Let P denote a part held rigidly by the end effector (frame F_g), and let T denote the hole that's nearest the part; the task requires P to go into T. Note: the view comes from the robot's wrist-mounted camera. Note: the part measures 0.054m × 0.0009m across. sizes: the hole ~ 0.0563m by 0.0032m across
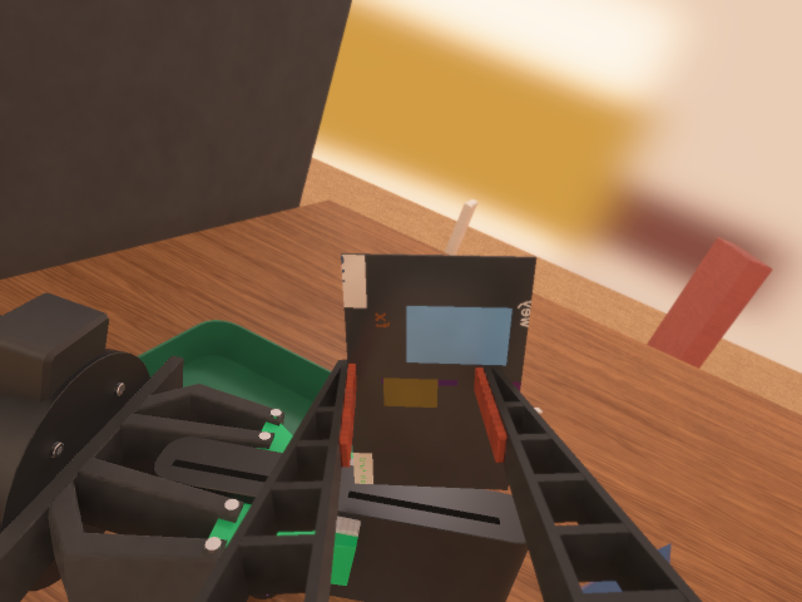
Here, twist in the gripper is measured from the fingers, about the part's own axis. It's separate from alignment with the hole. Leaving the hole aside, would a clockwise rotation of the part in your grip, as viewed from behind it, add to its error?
Yes
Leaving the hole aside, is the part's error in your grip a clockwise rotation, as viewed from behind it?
Yes
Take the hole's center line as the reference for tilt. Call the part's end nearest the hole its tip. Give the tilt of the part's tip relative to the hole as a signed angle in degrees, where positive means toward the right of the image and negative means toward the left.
+10°
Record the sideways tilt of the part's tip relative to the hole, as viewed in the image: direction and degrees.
Right, 10°
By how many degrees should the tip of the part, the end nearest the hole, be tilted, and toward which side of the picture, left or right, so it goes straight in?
10° to the left
